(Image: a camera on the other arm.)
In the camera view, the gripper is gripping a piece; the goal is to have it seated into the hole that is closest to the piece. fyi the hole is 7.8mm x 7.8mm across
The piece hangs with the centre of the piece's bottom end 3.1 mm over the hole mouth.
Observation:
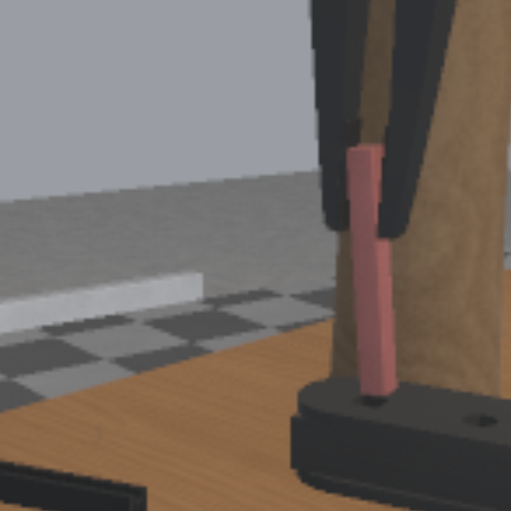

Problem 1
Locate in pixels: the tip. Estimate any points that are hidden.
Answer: (378, 390)
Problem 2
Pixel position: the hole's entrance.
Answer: (369, 401)
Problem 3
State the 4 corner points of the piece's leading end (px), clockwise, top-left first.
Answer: (359, 393), (371, 385), (397, 387), (385, 395)
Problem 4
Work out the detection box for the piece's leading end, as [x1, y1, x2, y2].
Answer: [359, 385, 397, 395]
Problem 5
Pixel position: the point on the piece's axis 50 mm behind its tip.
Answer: (367, 188)
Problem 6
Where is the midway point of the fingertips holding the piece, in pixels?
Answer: (364, 232)
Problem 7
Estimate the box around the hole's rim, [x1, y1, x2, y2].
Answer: [348, 394, 390, 408]
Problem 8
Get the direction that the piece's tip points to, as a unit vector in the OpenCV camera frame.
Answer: [0.05, 0.97, 0.24]
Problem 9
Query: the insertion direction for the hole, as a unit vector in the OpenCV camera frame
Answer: [-0.03, 0.96, 0.27]
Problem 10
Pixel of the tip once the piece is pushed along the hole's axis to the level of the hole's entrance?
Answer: (378, 402)
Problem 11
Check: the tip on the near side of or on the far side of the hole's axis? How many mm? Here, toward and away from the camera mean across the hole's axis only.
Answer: Unclear from this view: probably between 4.0 mm to the near side and 8.0 mm to the far side. A closer look or another angle would help.
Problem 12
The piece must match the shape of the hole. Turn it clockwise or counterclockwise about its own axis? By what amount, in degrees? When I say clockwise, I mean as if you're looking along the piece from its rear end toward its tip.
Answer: Can't tell exactly from this view: probably between 37 deg clockwise and 20 deg counterclockwise. A closer look or another angle would help.
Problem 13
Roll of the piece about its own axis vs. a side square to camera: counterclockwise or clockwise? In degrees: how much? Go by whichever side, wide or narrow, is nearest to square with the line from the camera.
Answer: Unclear from this view: probably between 72 deg clockwise and 15 deg clockwise. I'd look again from closer, or from another side.
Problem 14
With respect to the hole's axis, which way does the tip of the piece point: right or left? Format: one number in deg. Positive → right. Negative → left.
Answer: +5
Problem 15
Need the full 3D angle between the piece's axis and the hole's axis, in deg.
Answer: 5 deg
